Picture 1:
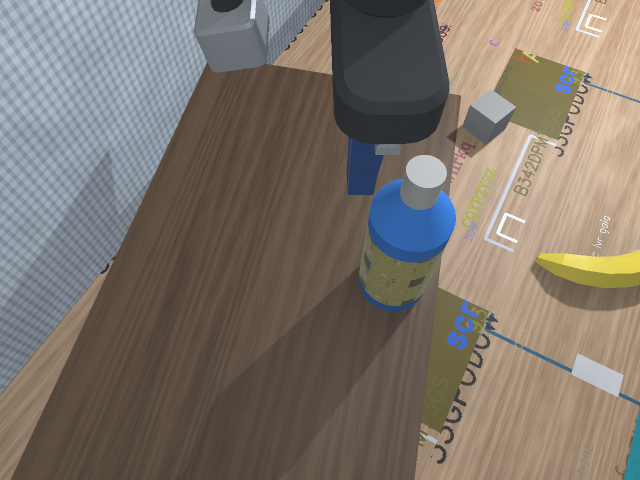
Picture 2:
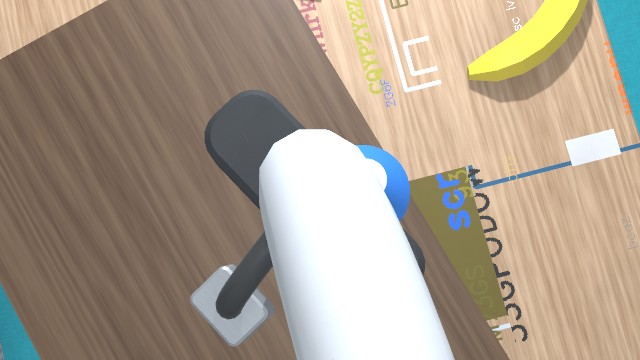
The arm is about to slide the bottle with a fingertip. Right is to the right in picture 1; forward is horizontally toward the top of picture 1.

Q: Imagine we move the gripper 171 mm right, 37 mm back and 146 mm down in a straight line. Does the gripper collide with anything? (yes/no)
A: yes
